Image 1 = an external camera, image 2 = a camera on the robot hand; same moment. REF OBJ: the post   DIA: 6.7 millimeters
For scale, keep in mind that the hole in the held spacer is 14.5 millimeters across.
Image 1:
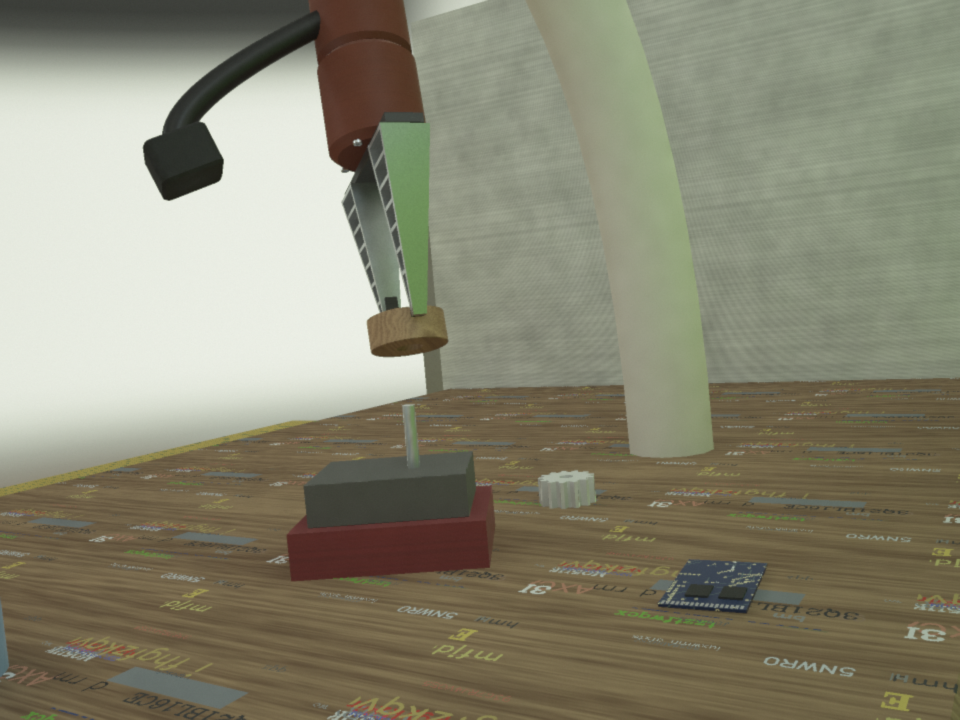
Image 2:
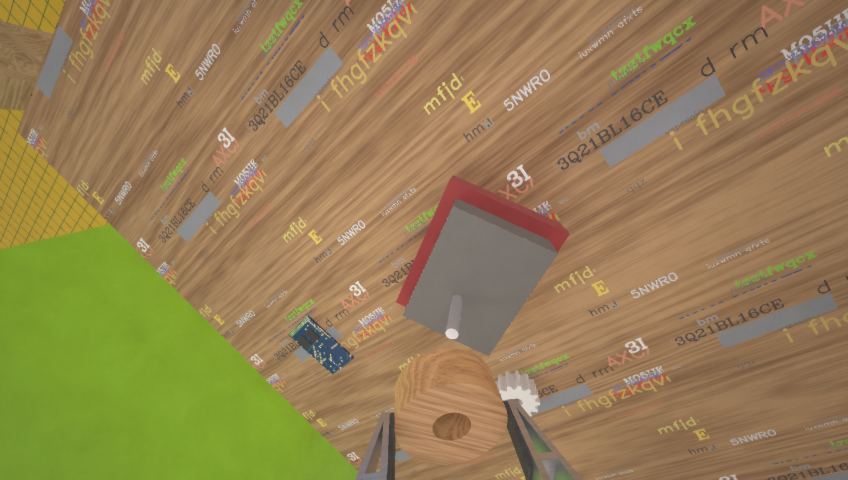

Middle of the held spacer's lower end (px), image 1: (409, 347)
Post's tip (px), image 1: (408, 405)
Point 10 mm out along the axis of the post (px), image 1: (406, 386)
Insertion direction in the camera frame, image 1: [0.09, 0.99, 0.07]
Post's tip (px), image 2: (451, 333)
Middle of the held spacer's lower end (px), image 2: (444, 387)
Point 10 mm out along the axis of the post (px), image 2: (449, 347)
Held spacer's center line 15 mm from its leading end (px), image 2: (450, 421)
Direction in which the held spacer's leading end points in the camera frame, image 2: [-0.08, -0.35, 0.93]
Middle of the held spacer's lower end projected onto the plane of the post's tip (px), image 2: (451, 339)
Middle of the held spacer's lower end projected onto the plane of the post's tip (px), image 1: (415, 404)

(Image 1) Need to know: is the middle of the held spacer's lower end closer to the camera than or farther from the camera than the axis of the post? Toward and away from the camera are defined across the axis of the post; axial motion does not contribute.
Farther

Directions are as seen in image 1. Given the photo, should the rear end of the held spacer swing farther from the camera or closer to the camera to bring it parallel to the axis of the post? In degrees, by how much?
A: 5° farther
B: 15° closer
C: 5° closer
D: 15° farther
B

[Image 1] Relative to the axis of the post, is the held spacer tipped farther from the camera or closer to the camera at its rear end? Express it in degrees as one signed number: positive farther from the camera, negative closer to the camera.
15
